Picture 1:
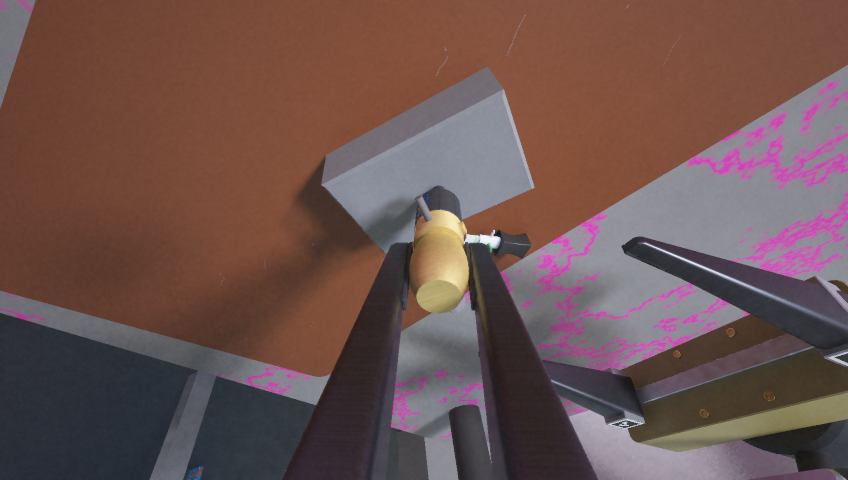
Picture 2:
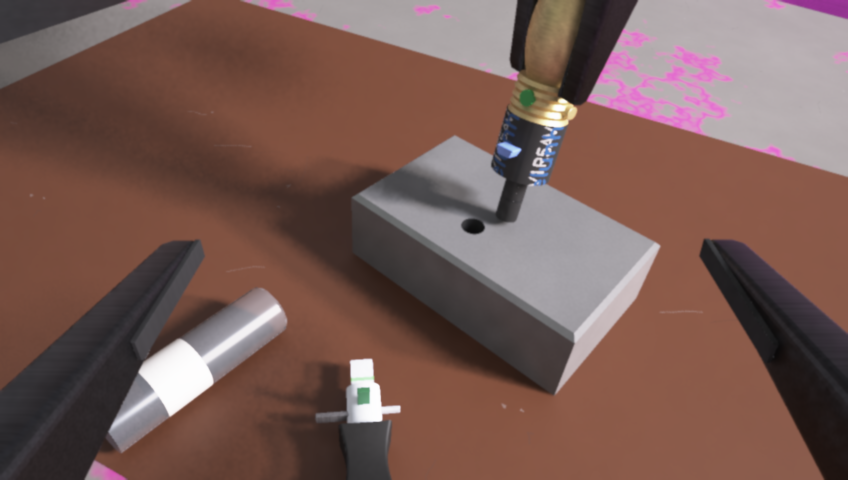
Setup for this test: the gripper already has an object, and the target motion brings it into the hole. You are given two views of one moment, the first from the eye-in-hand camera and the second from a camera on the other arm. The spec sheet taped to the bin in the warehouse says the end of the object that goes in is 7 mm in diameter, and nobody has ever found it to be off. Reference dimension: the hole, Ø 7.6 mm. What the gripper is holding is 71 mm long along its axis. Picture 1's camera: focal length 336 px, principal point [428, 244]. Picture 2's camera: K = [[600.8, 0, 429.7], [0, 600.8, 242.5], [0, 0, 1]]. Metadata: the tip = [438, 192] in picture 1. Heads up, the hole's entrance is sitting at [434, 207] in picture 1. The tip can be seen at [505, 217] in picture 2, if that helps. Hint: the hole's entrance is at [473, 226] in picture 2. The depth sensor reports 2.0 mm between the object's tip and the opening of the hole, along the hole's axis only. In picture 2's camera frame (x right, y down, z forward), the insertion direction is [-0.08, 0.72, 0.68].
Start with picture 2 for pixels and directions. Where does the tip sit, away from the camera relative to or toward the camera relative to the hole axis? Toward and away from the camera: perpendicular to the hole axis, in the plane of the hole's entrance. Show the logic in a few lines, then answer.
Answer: Picture 2: tip at [505, 217], hole at [473, 226]
Picture 1: tip at [438, 192], hole at [434, 207]
Let g be the gap along the axis, d the offset away from picture 2's camera, and s the offset to the right in picture 2
s ≈ 9.7 mm
In picture 2 it looks 4.5 mm out along the axis: 0.75 g + 0.66 d - 0.02 s = 4.5
In picture 1 it looks -6.6 mm out along the axis: 0.64 g - 0.54 d - 0.54 s = -6.6
Solving: g = 2.0 mm, d = 4.9 mm
Answer: away

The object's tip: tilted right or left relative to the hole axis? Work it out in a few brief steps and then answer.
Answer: Tip at [505, 217]
50 mm back along its center line: [554, 61]
If it were straight, that would be at [536, 72]
The difference has a component of 16.6 px right
At about 3.76 px/mm, that's 16.6 / 3.76 = 4.4 mm
Its back end leans asin(4.4 / 50) = 5° that way, so its tip points left
Answer: left

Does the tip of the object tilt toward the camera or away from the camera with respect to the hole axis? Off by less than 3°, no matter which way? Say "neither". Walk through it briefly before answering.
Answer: If it were straight, the object would be seen about 50° from end-on
It's seen about 64° from end-on
Its back end leans 64 - 50 = 14° away from the camera, so its tip points toward the camera
Answer: toward

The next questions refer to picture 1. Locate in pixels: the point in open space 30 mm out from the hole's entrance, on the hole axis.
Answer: [444, 252]

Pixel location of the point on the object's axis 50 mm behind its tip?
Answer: [438, 255]

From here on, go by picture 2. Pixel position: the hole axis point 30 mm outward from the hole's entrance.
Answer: [486, 146]

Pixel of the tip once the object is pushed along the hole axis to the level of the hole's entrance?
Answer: [504, 222]

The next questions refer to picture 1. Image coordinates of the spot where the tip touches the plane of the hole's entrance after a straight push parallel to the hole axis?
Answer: [438, 189]
